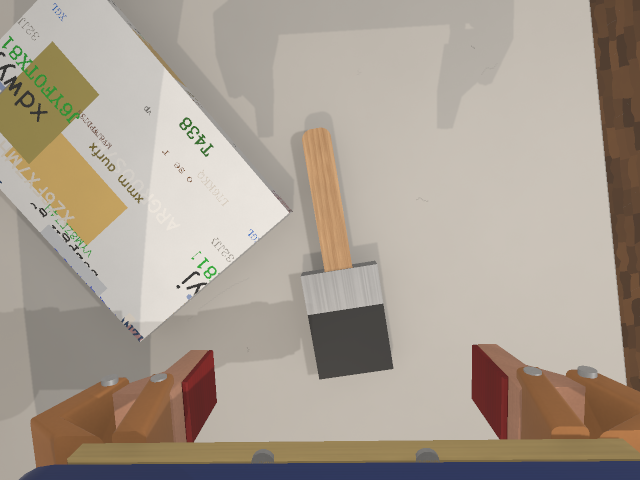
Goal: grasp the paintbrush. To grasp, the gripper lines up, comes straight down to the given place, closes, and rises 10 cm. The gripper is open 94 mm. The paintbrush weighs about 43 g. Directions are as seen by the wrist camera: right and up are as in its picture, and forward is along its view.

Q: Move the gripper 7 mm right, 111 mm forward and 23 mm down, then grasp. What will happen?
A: It's held firmly, and lifts cleanly.

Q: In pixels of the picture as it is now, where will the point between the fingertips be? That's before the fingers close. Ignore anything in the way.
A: (341, 347)
